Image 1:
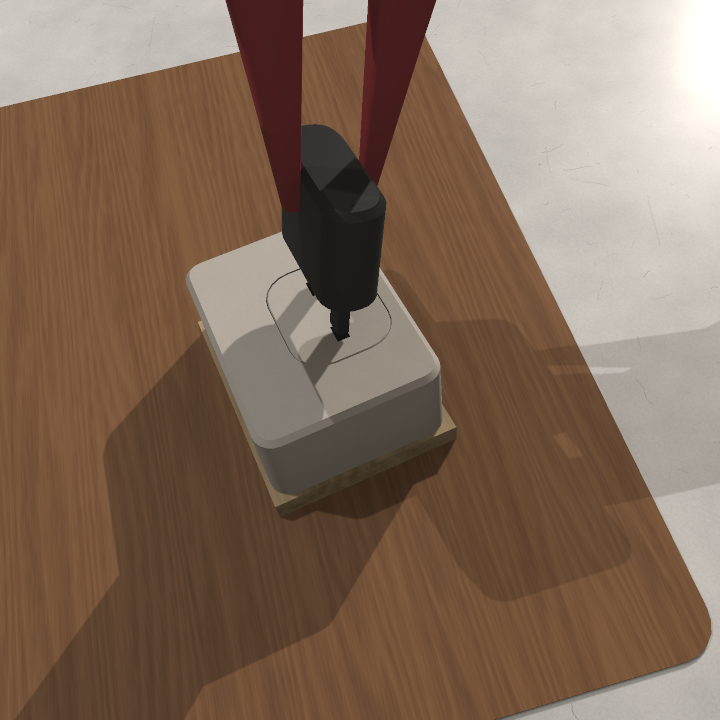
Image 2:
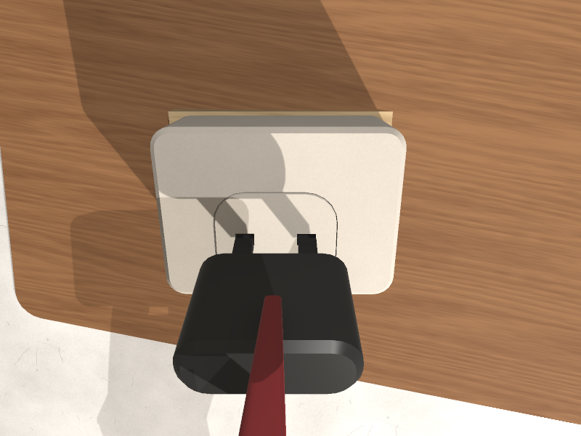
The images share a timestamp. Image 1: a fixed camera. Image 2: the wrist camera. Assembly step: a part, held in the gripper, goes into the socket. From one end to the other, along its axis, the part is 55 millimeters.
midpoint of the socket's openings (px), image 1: (327, 309)
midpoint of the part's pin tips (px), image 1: (326, 305)
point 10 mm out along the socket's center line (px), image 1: (323, 289)
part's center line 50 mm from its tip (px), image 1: (331, 180)
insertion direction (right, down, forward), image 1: [0.11, 0.59, 0.80]
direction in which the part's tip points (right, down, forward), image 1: [-0.06, 0.65, 0.76]
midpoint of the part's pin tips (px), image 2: (275, 241)
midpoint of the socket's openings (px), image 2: (275, 239)
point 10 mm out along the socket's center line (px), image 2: (274, 251)
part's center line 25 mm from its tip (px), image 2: (273, 289)
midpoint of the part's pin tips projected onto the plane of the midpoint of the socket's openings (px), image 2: (276, 239)
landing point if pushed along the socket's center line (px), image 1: (327, 308)
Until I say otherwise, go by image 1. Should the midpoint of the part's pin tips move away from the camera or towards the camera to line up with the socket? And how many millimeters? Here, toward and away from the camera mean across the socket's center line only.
towards, 0.2 mm
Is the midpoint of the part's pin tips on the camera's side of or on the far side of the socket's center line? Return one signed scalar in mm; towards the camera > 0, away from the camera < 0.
-0.2
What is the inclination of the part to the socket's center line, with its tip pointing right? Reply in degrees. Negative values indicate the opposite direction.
-10
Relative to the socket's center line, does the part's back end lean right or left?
right
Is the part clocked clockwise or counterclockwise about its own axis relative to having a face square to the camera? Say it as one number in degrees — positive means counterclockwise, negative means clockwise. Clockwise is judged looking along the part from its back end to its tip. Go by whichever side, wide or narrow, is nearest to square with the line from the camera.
+24
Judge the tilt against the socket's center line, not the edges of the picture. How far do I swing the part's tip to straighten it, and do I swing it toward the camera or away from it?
2°, away from the camera
